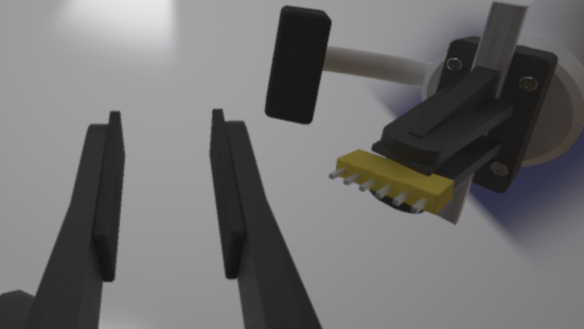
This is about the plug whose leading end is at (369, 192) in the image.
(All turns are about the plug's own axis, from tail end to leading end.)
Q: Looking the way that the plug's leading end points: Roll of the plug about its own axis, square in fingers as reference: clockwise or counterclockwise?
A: Clockwise
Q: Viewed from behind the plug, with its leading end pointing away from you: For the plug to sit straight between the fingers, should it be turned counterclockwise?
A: Yes
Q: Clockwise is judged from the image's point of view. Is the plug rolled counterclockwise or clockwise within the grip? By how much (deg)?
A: Counterclockwise, 8 deg
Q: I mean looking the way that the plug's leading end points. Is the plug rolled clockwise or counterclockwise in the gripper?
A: Clockwise
